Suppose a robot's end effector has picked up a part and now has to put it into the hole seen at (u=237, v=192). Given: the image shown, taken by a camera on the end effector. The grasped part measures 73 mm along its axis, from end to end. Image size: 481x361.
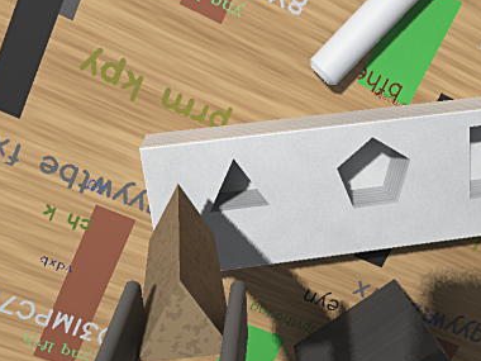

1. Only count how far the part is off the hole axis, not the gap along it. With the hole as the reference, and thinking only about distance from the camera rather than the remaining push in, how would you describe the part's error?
Further from the camera than the target
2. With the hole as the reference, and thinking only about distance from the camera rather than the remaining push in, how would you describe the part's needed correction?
Closer to the camera
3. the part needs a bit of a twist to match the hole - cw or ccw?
ccw
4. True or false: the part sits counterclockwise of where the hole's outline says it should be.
False.
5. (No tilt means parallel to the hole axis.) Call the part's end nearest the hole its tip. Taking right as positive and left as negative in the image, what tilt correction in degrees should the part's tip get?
3°
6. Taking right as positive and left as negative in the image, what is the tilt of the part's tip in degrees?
-3°
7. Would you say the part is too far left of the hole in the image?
Yes
